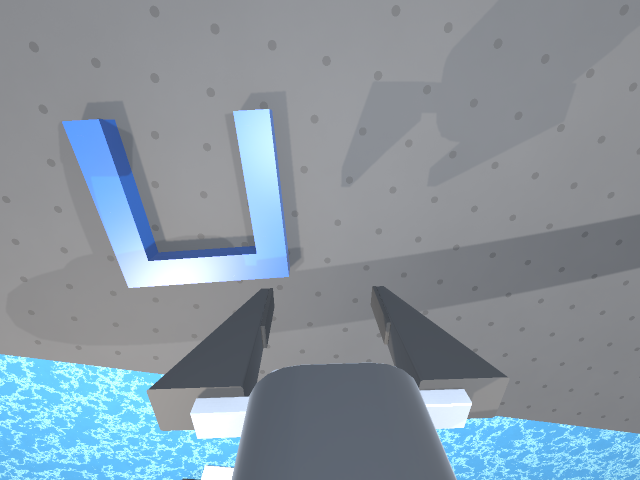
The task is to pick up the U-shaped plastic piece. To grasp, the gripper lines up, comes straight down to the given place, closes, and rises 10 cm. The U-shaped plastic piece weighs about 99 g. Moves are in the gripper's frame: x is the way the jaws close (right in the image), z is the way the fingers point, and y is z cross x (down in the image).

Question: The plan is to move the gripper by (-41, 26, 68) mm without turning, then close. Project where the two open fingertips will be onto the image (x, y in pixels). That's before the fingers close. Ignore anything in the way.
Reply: (235, 276) and (302, 274)

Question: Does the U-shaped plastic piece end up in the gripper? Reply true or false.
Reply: false

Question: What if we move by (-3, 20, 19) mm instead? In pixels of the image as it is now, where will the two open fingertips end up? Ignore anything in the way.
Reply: (275, 305) and (358, 303)

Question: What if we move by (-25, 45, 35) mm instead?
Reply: (249, 320) and (322, 318)
